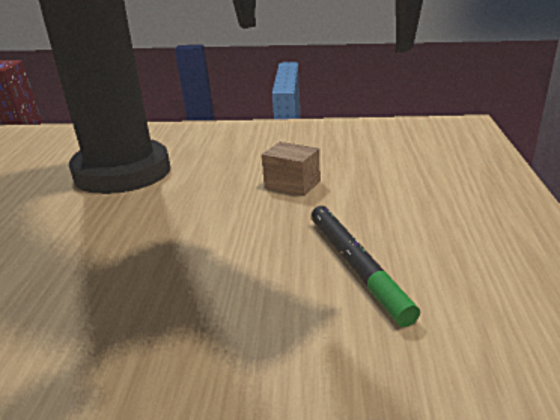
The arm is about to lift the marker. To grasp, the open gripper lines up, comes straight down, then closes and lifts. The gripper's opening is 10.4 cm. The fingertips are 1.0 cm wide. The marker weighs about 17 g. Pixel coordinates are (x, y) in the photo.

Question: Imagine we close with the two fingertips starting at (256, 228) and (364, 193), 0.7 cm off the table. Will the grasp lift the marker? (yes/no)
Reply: no
